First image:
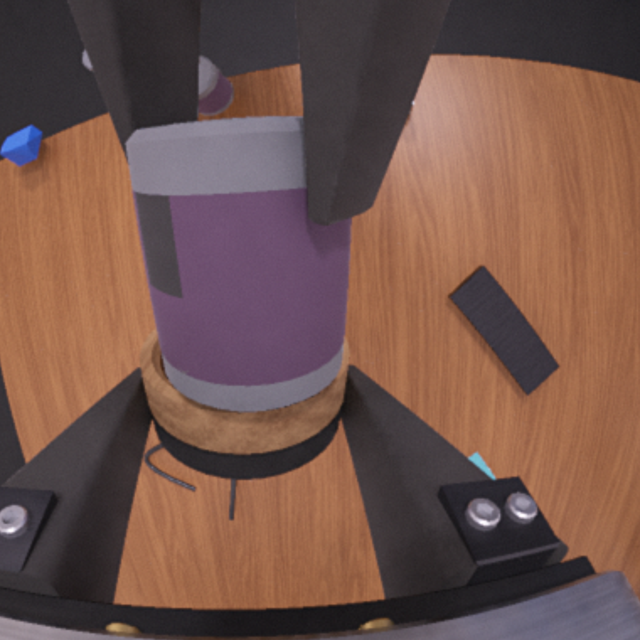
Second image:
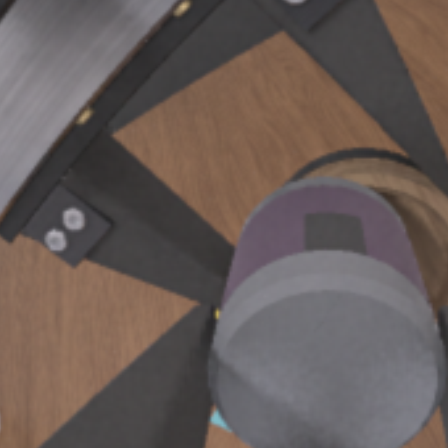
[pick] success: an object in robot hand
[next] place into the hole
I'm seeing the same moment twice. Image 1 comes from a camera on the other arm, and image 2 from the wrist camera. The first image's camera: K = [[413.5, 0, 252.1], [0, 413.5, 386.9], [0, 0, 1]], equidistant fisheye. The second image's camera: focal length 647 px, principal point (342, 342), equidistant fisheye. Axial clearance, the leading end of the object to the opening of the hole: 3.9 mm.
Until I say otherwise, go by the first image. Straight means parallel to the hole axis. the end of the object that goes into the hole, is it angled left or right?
right
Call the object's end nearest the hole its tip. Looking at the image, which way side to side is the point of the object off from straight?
Right
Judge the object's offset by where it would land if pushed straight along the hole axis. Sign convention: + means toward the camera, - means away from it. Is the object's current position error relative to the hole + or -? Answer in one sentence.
The error is +.
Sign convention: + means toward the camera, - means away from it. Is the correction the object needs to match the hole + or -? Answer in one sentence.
The correction is -.
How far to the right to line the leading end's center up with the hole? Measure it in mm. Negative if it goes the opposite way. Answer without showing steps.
-2.3
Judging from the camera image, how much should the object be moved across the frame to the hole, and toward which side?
2.3 mm toward the left
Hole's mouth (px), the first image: (244, 343)
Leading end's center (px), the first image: (253, 359)
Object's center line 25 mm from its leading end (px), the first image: (247, 259)
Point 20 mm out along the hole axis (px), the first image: (241, 274)
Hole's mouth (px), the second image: (366, 279)
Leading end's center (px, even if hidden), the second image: (323, 256)
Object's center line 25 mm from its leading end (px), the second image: (325, 306)
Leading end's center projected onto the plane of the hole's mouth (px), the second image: (323, 249)
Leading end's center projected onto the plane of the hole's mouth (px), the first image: (253, 372)
